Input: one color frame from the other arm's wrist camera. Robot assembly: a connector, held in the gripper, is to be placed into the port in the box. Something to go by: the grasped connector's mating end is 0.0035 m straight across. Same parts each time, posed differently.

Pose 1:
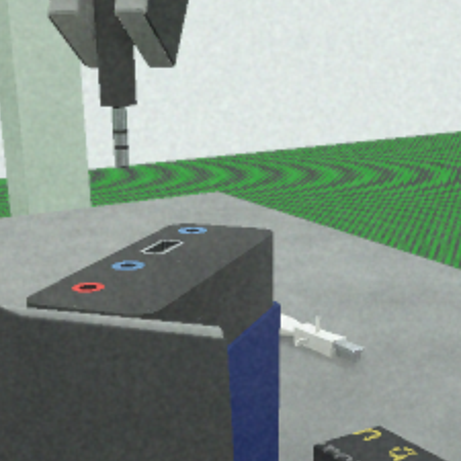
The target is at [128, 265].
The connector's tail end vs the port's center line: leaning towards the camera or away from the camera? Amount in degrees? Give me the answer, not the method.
0°
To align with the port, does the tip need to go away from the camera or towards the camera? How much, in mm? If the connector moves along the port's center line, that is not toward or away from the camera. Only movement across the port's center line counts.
0.0 mm
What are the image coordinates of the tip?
[122, 167]

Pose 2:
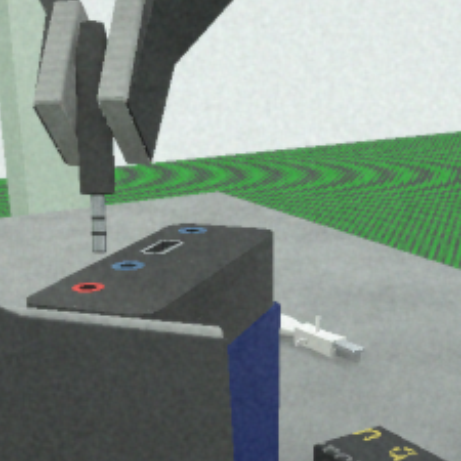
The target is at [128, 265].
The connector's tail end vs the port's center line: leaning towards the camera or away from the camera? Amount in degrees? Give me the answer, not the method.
13° away
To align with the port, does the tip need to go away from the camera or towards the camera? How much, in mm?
3.4 mm away
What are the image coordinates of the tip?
[99, 253]

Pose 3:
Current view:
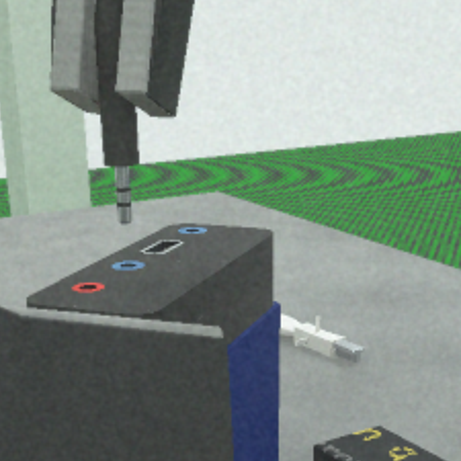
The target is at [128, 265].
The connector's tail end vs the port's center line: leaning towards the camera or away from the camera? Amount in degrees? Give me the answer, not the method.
0°
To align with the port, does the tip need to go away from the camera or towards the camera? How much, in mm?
0.1 mm away
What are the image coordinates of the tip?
[125, 223]

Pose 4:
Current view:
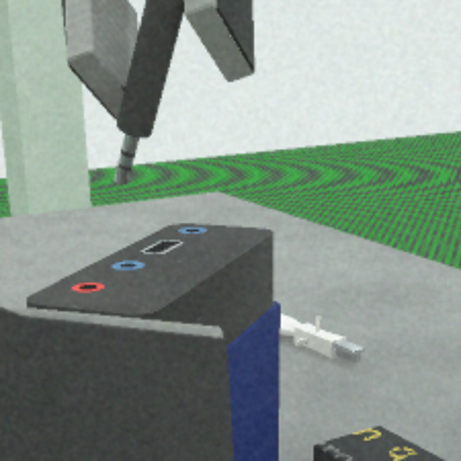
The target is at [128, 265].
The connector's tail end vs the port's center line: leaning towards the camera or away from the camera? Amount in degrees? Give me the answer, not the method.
18° towards
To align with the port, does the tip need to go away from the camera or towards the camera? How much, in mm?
2.9 mm towards
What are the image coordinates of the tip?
[120, 182]

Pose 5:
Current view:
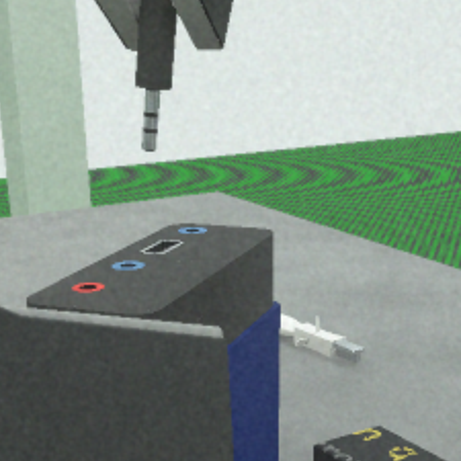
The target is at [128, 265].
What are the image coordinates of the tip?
[148, 150]

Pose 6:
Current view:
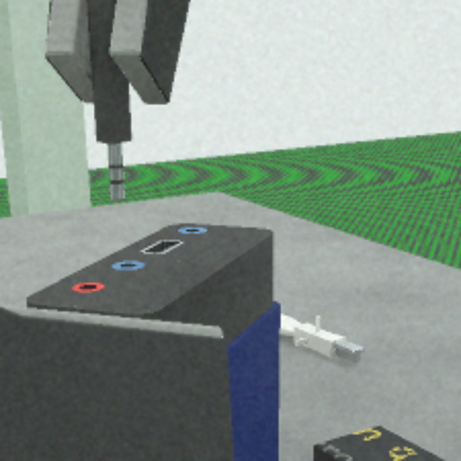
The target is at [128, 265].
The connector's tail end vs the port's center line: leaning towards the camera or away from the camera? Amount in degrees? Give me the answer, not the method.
0°
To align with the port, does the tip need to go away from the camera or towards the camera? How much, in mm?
1.9 mm towards
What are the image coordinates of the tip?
[117, 200]

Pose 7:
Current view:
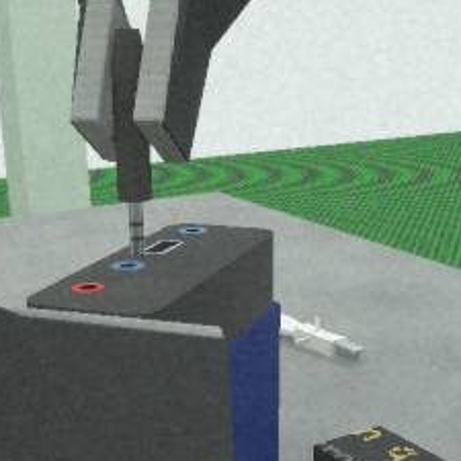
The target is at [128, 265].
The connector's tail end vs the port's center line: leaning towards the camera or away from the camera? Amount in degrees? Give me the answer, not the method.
1° away
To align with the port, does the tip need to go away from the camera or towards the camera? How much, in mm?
2.5 mm towards
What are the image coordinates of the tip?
[137, 256]

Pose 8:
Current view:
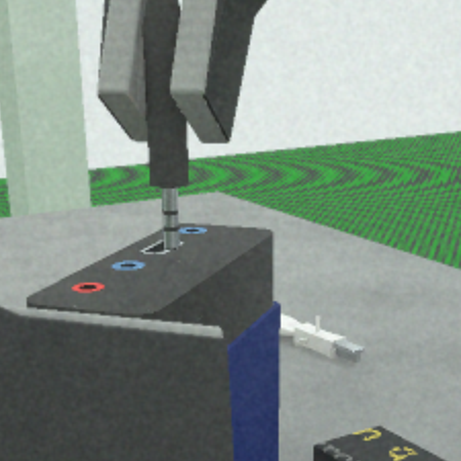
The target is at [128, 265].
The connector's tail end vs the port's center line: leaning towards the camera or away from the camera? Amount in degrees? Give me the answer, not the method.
0°
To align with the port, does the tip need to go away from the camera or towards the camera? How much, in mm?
23.4 mm away
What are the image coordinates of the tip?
[171, 248]
